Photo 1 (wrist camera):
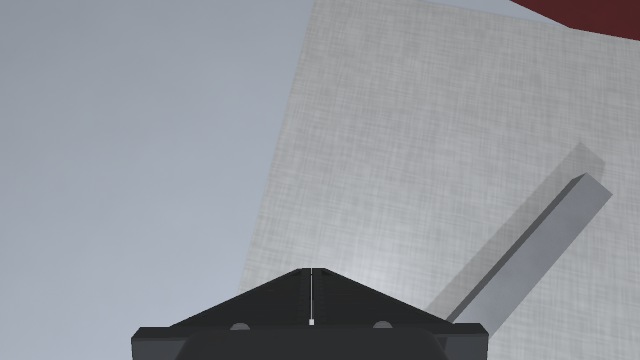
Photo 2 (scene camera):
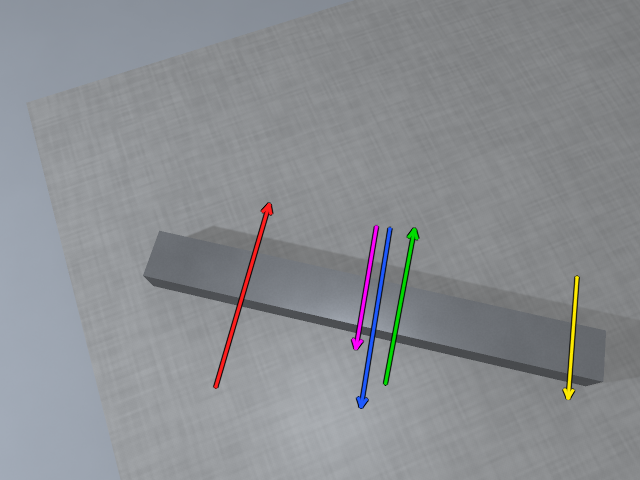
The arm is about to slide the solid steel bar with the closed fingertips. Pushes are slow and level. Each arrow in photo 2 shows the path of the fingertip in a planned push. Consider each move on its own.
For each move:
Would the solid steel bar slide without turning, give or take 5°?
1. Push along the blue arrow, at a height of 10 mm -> No.
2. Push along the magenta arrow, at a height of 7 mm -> No.
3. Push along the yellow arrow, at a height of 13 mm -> No.
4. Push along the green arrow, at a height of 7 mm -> No.
